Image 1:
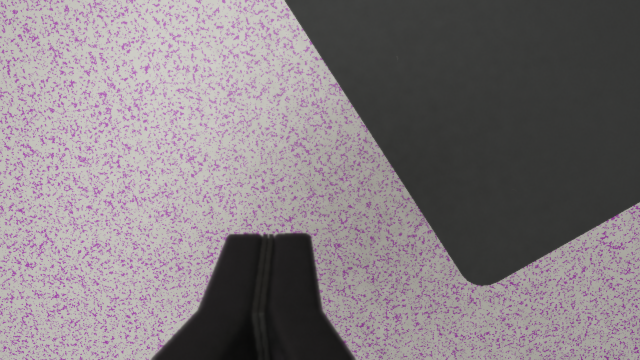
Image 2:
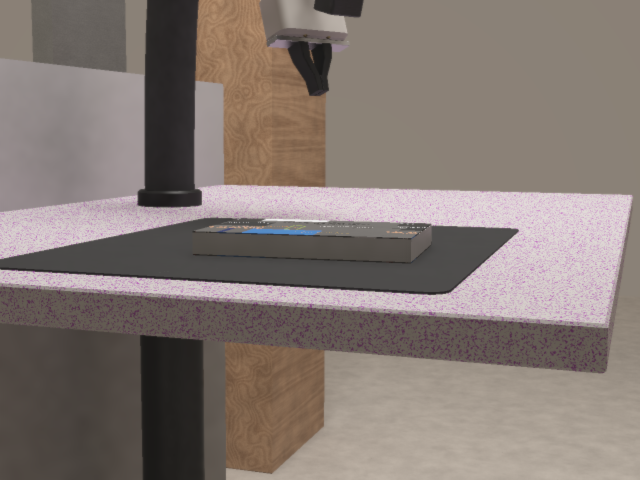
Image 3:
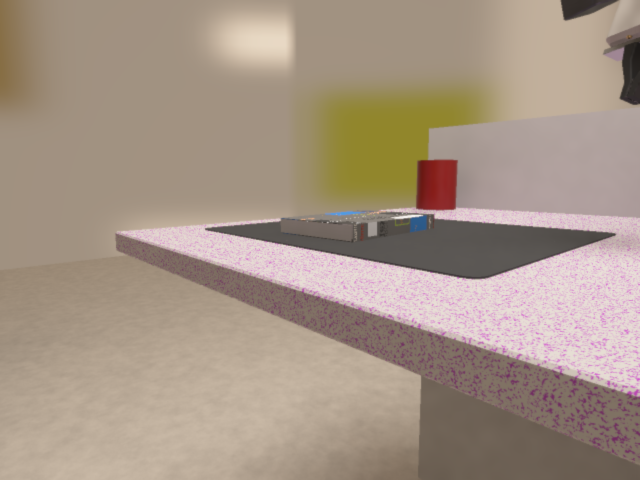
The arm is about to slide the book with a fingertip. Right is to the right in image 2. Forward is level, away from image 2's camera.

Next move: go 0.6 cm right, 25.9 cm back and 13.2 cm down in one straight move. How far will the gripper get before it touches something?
About 27.3 cm
